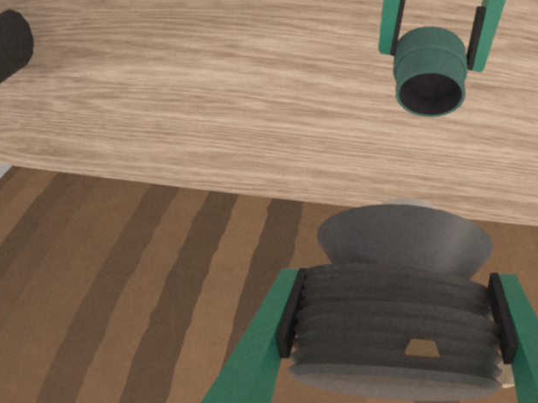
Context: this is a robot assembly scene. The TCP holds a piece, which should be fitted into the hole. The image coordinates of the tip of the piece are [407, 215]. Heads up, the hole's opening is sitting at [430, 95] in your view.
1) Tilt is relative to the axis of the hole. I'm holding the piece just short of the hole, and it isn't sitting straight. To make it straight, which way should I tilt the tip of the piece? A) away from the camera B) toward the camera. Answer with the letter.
B

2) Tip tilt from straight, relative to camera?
4° away from the camera.

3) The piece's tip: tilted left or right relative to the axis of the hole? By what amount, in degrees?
right, 1 degree

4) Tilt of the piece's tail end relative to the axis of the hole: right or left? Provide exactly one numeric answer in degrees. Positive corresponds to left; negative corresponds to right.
+1

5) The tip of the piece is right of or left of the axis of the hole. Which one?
left

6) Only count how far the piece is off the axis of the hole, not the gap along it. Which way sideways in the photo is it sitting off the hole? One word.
left

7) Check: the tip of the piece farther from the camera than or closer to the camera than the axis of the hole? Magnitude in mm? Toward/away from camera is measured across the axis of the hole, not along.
closer, 12.5 mm

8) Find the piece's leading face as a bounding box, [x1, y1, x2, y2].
[374, 197, 439, 231]

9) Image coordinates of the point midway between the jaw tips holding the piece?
[398, 280]

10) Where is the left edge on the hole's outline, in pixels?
[398, 94]

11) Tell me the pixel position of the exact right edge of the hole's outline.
[461, 96]

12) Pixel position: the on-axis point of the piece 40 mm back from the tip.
[396, 358]

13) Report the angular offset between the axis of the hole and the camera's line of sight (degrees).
48 degrees

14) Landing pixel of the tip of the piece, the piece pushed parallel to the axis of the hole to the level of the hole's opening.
[412, 71]

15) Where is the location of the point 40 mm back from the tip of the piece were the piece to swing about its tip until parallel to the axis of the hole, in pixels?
[400, 360]
